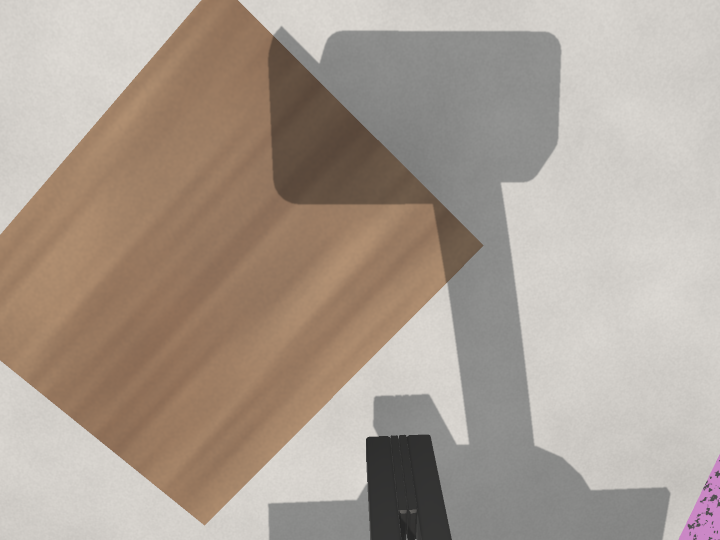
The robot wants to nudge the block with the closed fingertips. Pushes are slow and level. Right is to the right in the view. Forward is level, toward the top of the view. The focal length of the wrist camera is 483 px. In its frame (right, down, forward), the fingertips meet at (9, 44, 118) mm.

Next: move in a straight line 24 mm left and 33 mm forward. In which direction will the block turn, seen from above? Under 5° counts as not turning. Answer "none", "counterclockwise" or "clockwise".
none

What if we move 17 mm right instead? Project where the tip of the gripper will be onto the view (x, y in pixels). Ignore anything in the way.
(464, 447)
